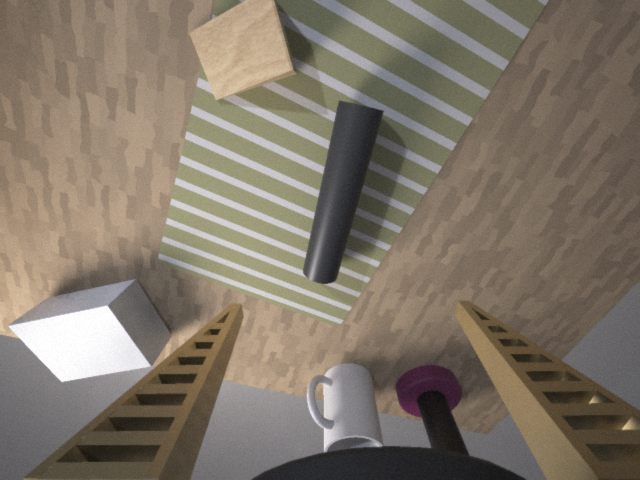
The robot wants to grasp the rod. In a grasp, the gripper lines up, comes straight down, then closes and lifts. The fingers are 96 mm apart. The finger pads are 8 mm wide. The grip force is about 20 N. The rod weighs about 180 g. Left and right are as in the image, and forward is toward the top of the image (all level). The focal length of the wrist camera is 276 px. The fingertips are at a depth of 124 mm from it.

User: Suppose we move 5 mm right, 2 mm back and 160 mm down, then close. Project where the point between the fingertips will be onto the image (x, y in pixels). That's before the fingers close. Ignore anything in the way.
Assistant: (340, 201)

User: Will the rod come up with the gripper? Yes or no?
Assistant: Yes

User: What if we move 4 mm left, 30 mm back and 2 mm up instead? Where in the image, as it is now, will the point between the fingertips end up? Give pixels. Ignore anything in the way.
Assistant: (337, 359)

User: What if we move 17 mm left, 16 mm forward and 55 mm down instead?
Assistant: (314, 227)

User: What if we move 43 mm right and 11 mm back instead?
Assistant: (440, 328)

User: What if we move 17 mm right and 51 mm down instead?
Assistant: (368, 253)

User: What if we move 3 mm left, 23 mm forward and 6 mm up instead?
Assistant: (344, 272)

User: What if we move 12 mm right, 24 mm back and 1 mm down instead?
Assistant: (370, 346)

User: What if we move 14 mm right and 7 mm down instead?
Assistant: (377, 298)

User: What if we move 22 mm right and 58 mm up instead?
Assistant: (450, 455)
